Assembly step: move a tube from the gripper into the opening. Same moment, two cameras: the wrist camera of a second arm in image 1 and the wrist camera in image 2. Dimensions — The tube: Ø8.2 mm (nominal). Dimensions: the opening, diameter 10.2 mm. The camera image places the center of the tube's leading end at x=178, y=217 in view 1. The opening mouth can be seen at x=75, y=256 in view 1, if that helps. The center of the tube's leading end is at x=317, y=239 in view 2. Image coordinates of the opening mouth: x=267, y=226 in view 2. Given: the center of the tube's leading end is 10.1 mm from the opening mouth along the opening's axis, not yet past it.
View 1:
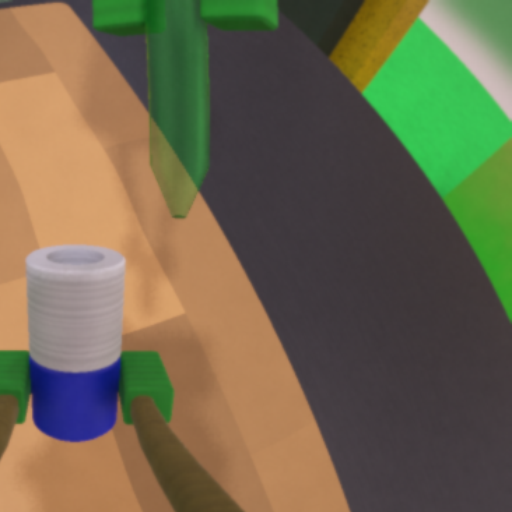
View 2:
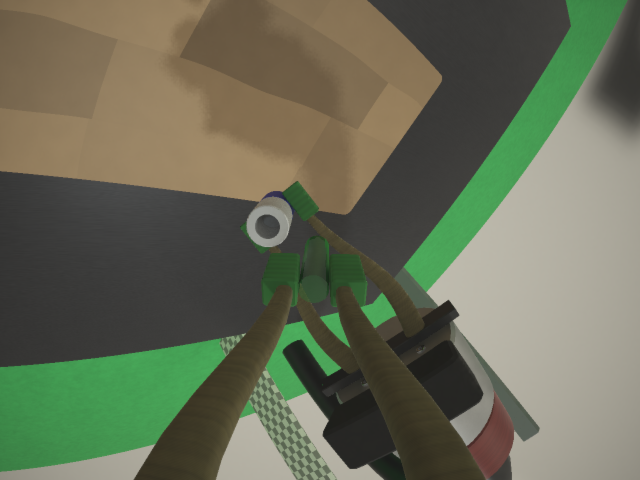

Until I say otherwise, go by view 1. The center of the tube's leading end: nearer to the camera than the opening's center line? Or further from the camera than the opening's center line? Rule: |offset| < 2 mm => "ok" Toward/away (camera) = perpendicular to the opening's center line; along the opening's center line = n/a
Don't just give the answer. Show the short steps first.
View 1: tip at x=178, y=217, opening at x=75, y=256
View 2: tip at x=317, y=239, opening at x=267, y=226
Let g be the gap along the axis, d the offset away from view 1's camera, and s the offset to the right in view 1
s ≈ 16.0 mm
In view 1 it looks 5.9 mm out along the axis: 0.96 g + 0.27 d - 0.03 s = 5.9
In view 2 it looks 18.6 mm across the axis (right is positive): -0.87 d + 0.49 s = 18.6
Solving: g = 10.1 mm, d = -12.4 mm
=> nearer
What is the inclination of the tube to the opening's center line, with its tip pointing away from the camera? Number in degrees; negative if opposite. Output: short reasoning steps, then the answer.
If it were straight, the tube would be seen about 80° from end-on
It's seen about 79° from end-on
Its rear end leans 80 - 79 = 1° nearer to the camera, so its tip points further from the camera
=> +1
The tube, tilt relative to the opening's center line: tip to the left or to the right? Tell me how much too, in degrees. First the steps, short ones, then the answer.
Tip at x=178, y=217
30 mm back along its center line: x=175, y=7
If it were straight, that would be at x=184, y=8
The difference has a component of 9.4 px to the left
At about 7.39 px/mm, that's 9.4 / 7.39 = 1.3 mm
Its rear end leans asin(1.3 / 30) = 2° that way, so its tip points to the right
=> right, 2 deg
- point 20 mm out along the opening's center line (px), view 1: x=75, y=141
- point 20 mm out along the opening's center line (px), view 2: x=259, y=243
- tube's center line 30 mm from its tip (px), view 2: x=314, y=275
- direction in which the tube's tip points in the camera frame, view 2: [0.02, -0.34, 0.94]
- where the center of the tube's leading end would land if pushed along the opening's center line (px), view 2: x=317, y=231
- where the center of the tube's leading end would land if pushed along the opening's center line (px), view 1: x=174, y=283
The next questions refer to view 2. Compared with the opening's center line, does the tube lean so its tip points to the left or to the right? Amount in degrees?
right, 1 deg
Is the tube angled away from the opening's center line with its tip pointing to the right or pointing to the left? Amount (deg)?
right, 1 deg
